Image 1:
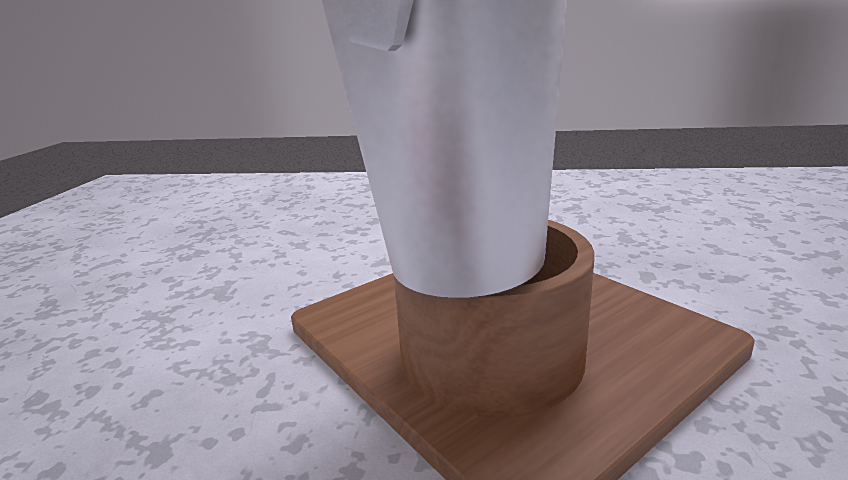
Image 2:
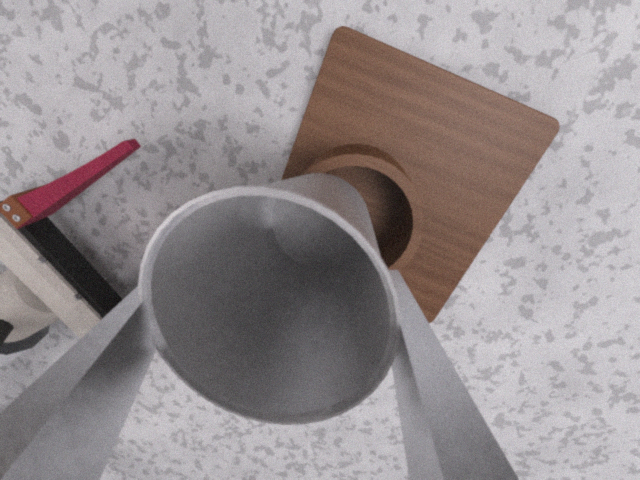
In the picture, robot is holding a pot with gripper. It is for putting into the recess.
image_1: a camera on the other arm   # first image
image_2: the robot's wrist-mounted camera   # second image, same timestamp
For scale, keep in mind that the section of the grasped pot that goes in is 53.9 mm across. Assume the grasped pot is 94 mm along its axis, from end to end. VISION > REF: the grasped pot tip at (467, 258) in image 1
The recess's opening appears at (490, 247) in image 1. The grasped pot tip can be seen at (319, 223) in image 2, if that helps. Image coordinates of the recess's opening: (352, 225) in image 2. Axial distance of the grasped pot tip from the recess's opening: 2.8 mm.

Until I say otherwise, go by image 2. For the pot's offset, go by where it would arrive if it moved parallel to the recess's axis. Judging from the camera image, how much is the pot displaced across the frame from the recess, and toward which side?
17.6 mm toward the left
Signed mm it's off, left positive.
17.6 mm
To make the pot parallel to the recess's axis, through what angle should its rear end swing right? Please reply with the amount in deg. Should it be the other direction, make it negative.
3
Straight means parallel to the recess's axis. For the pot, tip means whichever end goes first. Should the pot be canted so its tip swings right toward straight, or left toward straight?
Left
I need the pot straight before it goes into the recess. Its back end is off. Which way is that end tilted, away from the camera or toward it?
Toward the camera.
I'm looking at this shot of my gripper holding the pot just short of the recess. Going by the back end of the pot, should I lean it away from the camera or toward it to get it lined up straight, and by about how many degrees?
Away from the camera, 2°
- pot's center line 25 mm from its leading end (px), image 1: (461, 191)
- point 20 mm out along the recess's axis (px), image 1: (490, 197)
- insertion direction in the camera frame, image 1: [0.05, 0.92, 0.40]
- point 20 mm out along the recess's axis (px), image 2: (351, 239)
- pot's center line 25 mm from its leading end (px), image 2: (310, 238)
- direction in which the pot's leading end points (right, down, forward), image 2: [0.16, -0.33, 0.93]
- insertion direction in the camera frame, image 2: [0.12, -0.37, 0.92]
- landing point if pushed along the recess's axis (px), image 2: (319, 222)
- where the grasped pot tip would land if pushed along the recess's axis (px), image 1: (467, 265)
